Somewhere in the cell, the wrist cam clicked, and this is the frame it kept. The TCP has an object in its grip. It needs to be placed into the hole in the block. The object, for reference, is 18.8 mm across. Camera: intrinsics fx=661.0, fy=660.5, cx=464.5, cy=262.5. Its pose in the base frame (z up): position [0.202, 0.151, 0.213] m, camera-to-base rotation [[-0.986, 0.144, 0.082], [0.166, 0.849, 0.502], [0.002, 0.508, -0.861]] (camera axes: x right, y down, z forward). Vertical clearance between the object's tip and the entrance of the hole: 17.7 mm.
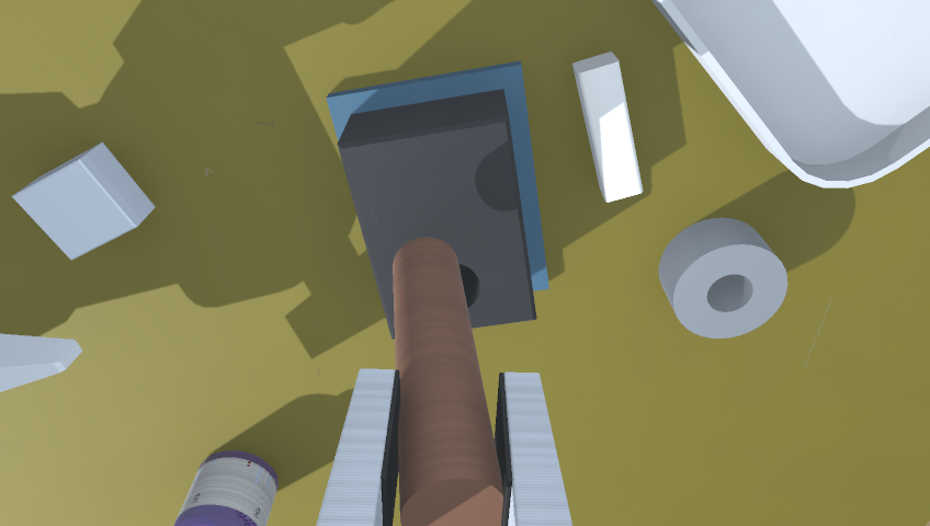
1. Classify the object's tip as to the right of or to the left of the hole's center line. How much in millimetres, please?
8 mm left

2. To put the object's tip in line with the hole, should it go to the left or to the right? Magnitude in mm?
8 mm right

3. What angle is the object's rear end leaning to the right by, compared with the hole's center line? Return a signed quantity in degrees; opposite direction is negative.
6

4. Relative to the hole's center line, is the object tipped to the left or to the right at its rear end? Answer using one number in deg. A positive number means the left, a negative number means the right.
-6

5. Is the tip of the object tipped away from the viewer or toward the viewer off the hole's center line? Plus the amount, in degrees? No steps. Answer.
1° away

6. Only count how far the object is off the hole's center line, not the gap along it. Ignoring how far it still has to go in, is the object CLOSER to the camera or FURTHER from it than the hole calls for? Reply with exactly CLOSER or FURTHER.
CLOSER

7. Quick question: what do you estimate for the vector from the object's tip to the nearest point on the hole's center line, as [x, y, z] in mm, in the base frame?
[-3.5, 19.7, 0.0]

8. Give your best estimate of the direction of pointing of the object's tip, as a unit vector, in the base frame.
[0.11, -0.02, -0.99]
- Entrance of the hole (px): [450, 288]
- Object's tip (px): [425, 266]
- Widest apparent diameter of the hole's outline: 59 px
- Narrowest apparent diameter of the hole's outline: 49 px
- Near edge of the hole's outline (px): [452, 262]
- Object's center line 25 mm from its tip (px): [431, 316]
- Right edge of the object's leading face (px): [458, 266]
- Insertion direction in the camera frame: [0.00, -0.51, 0.86]
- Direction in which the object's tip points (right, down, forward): [-0.11, -0.50, 0.86]
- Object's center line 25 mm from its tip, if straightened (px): [420, 316]
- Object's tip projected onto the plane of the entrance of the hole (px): [428, 236]
